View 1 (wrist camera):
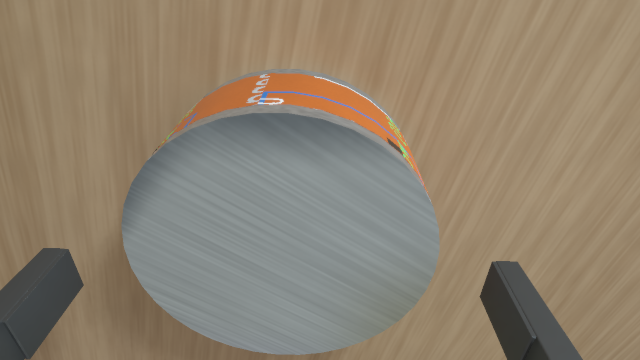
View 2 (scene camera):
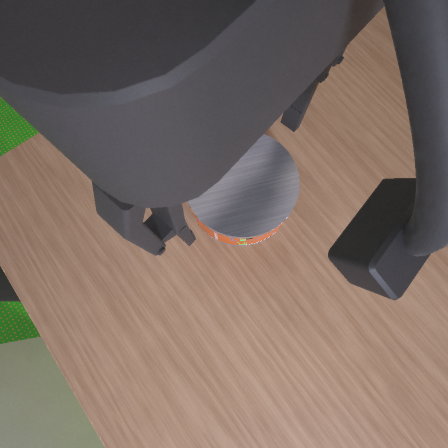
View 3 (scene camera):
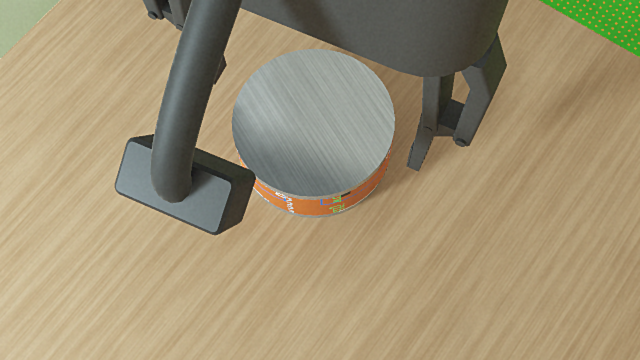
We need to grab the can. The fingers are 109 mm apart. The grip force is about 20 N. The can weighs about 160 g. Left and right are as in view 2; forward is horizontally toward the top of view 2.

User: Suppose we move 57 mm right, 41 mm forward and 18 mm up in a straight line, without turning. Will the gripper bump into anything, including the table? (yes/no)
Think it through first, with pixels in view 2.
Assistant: Path of the gripper's tip: (240, 177) to (322, 113)
Height above the table: 39 mm to 57 mm
Nothing is in the way.
Answer: no
